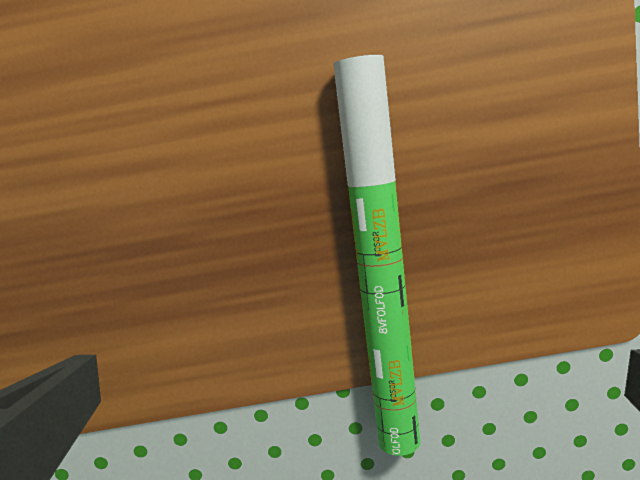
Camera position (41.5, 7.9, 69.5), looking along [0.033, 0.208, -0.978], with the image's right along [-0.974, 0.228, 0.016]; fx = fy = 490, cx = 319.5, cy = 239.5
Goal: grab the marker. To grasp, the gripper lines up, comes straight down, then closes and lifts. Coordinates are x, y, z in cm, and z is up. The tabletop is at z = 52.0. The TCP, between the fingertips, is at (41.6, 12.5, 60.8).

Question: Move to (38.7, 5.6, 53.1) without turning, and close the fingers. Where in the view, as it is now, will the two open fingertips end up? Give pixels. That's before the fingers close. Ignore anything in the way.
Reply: (220, 41) and (543, 42)

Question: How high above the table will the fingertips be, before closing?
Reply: 1.1 cm

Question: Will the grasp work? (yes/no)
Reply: no

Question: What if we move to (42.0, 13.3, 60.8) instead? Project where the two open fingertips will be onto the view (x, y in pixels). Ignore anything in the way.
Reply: (91, 418) and (610, 412)

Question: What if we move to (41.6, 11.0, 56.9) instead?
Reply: (144, 254) and (528, 252)

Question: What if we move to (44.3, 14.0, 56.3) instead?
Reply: (91, 366) and (441, 363)
